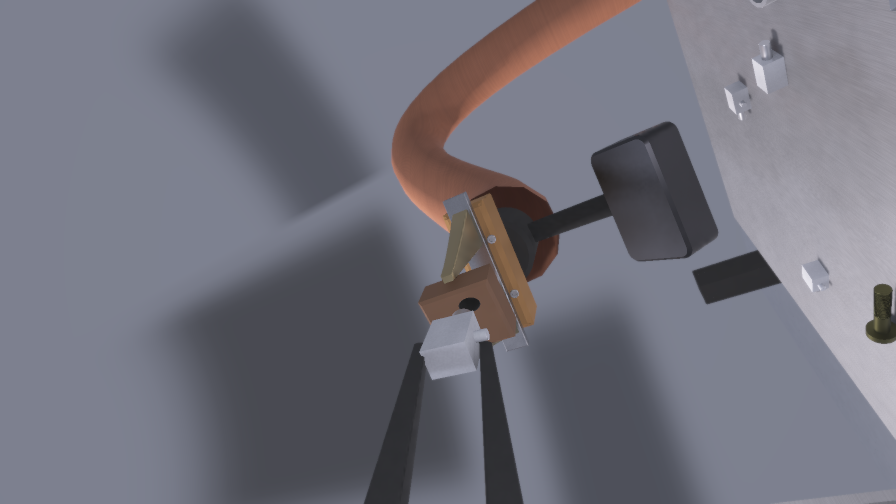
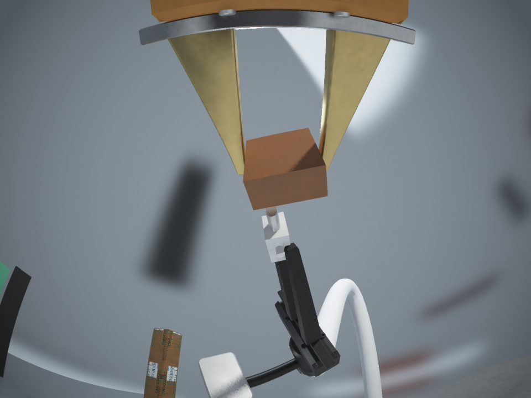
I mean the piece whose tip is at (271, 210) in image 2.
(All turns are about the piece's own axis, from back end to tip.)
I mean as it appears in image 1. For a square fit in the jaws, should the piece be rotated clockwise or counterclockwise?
Clockwise
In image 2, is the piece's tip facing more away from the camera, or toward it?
Toward
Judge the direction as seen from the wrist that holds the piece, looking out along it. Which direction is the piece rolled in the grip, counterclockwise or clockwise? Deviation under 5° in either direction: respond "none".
Counterclockwise
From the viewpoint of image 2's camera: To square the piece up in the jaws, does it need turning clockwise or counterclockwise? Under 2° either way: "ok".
Counterclockwise
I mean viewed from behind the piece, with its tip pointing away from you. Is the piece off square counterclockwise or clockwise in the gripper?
Counterclockwise
